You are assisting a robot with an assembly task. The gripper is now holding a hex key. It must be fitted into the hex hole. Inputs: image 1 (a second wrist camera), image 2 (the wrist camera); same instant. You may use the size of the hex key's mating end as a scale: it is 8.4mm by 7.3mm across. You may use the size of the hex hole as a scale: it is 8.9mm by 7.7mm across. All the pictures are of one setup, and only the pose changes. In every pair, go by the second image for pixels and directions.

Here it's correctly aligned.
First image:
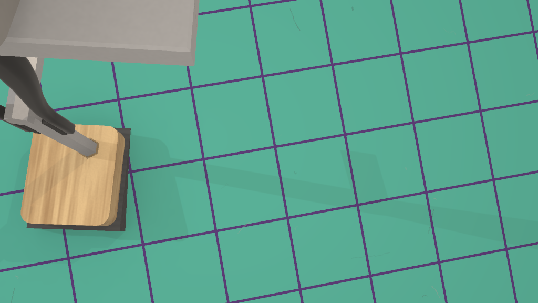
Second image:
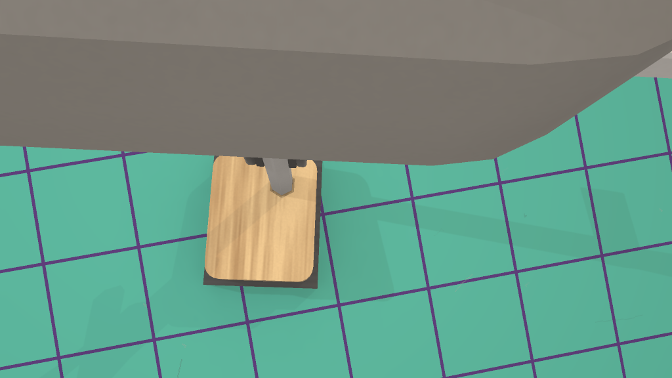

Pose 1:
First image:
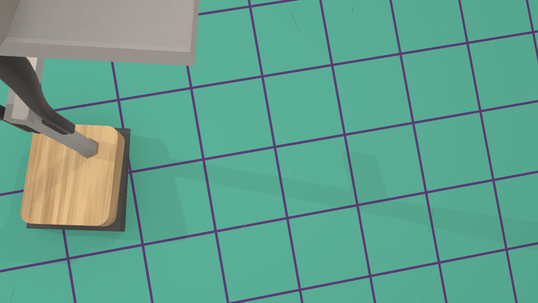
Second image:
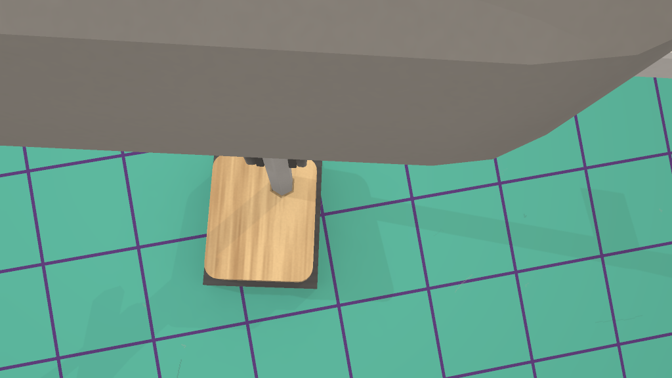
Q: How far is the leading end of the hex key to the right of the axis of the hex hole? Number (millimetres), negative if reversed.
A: 0.2

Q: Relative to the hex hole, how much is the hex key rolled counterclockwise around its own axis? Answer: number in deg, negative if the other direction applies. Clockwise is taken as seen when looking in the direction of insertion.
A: 0

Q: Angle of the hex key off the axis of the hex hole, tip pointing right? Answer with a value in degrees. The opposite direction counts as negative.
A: 0

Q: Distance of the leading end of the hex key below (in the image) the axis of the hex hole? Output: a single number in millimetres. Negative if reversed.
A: 0.1

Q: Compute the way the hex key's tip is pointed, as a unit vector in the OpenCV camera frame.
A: [-0.06, 0.21, 0.98]

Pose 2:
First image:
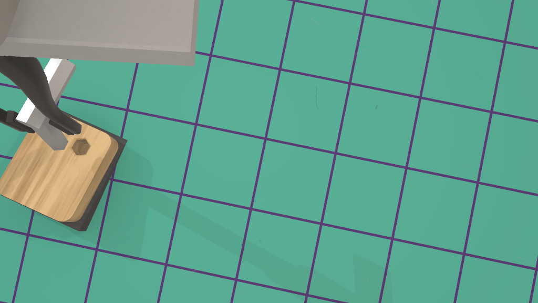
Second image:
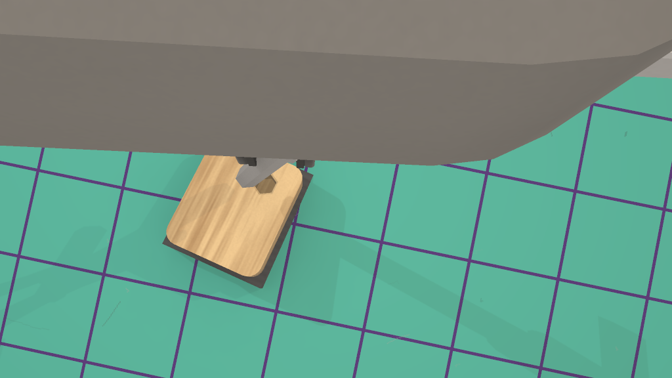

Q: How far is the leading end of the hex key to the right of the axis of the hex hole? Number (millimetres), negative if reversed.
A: -5.9

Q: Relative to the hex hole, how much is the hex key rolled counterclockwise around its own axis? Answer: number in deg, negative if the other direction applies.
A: 3

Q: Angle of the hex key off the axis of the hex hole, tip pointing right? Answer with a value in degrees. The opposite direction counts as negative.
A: -18

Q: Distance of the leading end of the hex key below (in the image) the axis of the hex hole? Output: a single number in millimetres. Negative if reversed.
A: 0.1

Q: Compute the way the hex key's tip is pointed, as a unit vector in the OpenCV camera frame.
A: [-0.35, 0.14, 0.93]
